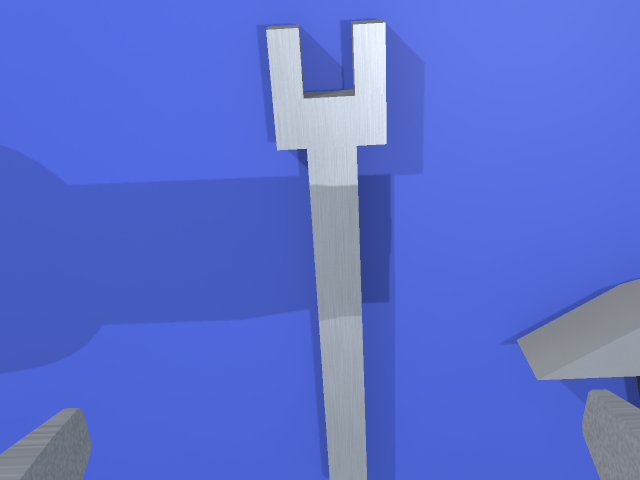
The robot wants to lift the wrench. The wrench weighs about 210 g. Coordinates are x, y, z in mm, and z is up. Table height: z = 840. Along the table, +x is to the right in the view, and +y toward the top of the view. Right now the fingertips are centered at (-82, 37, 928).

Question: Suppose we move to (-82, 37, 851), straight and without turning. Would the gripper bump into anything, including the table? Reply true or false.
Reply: false

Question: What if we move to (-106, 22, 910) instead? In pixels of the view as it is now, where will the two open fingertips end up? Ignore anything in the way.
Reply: (22, 419) and (439, 404)

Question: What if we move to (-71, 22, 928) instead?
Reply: (149, 479) and (621, 463)

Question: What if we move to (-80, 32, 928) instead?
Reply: (101, 445) and (589, 428)

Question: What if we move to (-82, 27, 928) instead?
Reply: (95, 462) and (575, 445)
